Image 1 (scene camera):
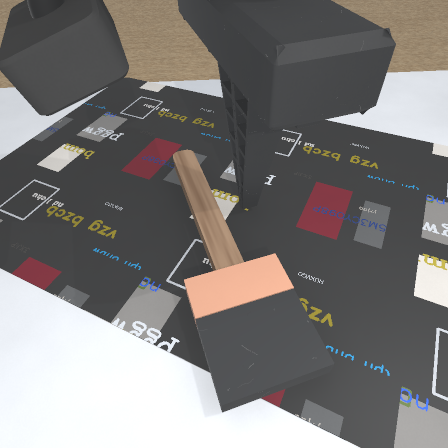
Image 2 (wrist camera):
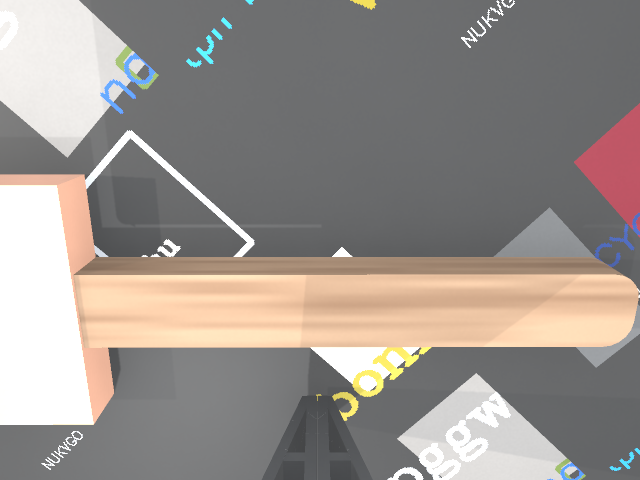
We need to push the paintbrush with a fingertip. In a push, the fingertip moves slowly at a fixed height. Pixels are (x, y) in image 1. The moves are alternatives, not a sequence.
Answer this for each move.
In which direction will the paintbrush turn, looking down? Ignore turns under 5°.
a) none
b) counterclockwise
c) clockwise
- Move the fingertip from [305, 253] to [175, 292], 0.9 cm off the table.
c
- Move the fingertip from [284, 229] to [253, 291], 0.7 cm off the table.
c
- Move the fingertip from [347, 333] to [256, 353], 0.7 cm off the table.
c
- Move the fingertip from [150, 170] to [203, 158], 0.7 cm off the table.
c
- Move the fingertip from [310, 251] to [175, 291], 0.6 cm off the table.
c
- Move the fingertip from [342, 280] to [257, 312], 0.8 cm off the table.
c
